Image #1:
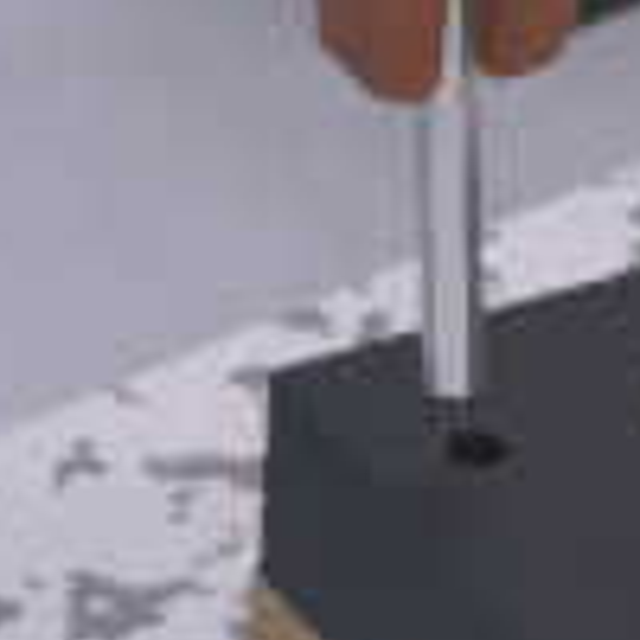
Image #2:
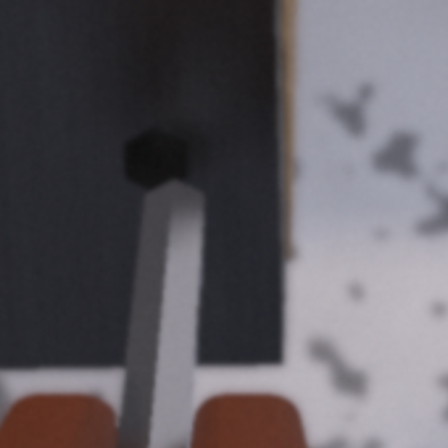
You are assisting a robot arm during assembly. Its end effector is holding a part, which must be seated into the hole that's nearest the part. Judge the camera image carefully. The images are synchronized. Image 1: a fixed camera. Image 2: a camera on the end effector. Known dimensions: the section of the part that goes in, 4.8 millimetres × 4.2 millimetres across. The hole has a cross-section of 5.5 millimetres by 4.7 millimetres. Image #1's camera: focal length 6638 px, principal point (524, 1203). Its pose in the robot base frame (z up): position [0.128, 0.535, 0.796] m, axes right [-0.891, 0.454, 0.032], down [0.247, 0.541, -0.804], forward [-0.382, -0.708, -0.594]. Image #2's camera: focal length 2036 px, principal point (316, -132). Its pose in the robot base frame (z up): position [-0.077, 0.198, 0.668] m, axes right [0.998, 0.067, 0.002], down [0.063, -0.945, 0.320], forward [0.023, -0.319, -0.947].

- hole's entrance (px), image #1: (475, 449)
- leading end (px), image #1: (452, 387)
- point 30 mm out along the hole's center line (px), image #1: (503, 122)
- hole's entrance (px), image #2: (156, 160)
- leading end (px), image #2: (175, 206)
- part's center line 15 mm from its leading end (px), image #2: (164, 331)
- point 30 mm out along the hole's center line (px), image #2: (117, 351)
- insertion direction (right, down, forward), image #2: [0.00, -0.24, 0.97]
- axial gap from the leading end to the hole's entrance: 6 mm
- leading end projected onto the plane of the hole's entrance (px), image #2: (180, 176)
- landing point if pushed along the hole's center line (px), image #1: (448, 446)

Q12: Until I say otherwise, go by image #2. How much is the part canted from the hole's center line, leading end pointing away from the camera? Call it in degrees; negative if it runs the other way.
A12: -8.2

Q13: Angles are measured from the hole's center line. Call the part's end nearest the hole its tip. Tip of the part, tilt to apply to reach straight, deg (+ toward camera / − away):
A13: -8.2°

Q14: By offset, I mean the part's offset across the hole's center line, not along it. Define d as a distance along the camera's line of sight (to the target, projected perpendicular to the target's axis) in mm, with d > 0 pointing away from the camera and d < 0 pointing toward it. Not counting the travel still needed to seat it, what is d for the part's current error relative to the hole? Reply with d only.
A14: 1

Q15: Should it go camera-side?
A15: Yes.

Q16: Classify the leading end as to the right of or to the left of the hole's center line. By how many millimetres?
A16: 2 mm right

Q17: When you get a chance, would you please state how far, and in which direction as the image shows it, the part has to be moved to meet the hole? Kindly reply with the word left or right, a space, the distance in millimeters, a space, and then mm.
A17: left 2 mm

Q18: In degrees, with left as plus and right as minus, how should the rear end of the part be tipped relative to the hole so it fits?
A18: +2.5°

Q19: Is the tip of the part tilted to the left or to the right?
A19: The tip is tilted to the left.

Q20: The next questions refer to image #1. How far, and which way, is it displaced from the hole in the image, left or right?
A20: 2 mm left
